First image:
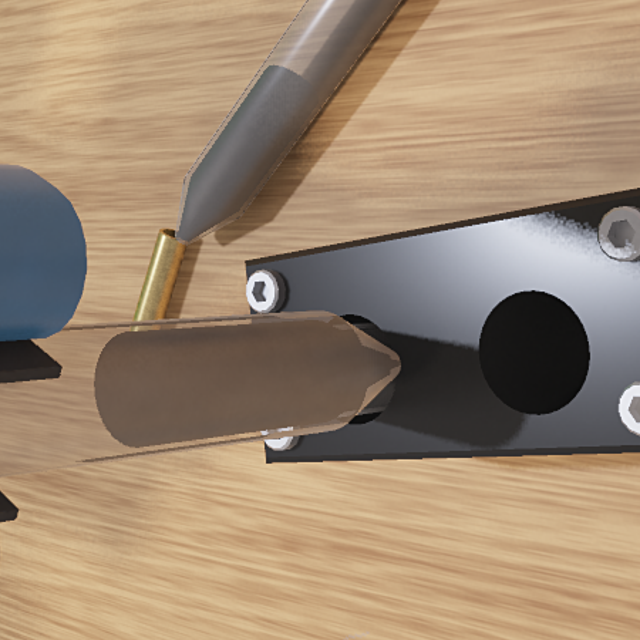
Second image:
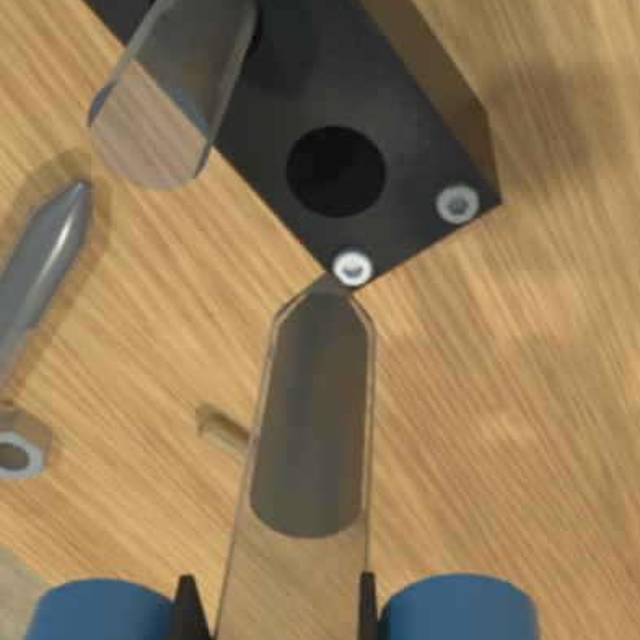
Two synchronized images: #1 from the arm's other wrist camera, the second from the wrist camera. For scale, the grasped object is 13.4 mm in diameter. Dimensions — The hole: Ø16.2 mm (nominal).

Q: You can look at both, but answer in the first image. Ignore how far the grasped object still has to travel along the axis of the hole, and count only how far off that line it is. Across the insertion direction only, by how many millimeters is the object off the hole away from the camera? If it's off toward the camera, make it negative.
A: -0.8 mm

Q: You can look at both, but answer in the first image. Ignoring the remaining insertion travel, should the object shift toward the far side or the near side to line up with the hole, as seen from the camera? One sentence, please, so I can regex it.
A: It should shift toward the far side.
